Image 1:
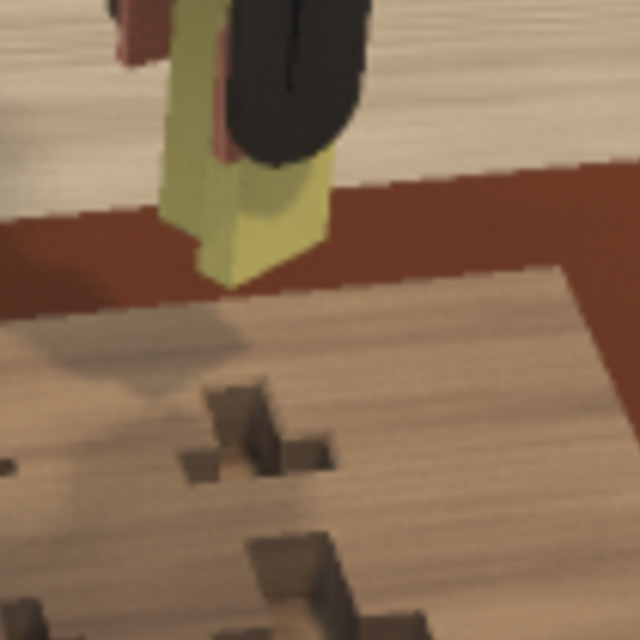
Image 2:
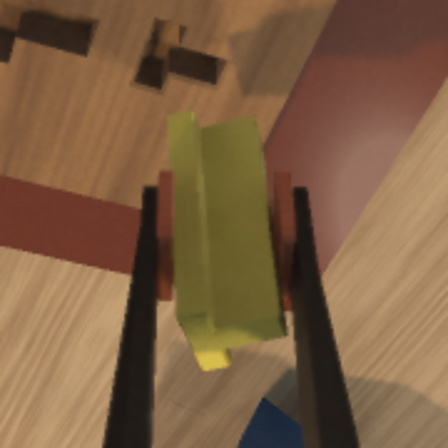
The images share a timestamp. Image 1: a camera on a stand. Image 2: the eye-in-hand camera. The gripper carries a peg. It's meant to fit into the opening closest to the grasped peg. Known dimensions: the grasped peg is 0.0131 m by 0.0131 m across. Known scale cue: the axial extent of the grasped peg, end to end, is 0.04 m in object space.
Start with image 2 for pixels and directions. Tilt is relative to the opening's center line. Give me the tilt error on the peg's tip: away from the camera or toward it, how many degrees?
Toward the camera, 4°
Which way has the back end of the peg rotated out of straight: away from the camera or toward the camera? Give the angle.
Away from the camera, 4°
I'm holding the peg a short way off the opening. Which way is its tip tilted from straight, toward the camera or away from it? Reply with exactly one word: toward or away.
toward
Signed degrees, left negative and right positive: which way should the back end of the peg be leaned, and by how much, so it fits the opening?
-3°
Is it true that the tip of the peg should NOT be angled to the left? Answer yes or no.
yes
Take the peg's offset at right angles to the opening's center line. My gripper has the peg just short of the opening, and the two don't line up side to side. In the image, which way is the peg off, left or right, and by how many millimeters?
Right, 6 mm
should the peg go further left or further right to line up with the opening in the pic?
further left
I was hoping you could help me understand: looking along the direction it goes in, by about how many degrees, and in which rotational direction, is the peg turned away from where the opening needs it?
35° counterclockwise
